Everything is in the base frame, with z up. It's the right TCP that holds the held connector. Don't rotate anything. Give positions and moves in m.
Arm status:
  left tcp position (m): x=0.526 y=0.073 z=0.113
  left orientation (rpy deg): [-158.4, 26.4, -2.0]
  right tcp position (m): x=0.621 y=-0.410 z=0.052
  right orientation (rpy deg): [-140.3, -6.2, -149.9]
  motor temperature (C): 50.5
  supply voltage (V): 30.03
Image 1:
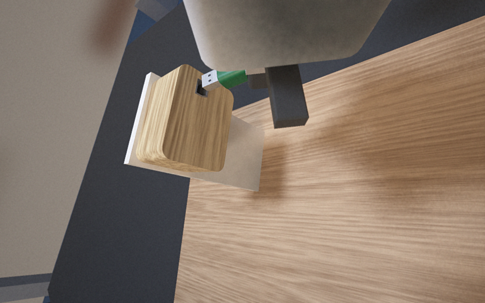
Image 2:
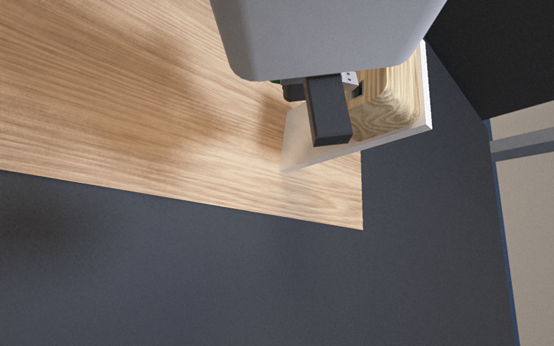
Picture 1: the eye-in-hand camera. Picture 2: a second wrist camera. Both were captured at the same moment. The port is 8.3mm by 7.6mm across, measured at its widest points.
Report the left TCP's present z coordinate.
0.113 m
